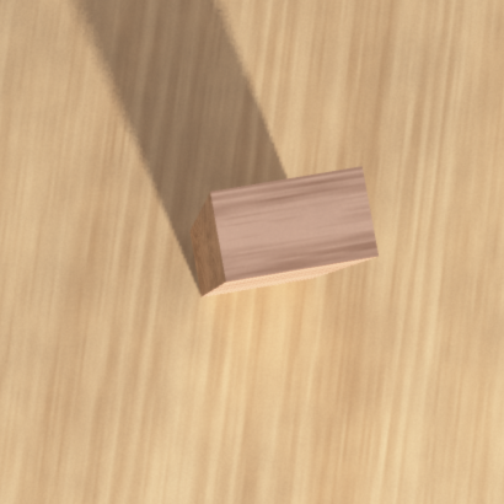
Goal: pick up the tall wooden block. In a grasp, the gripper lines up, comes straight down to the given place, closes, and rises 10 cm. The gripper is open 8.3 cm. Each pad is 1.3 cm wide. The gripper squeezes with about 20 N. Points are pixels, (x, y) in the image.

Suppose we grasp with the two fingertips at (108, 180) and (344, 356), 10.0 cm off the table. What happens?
It slips out as the fingers close.
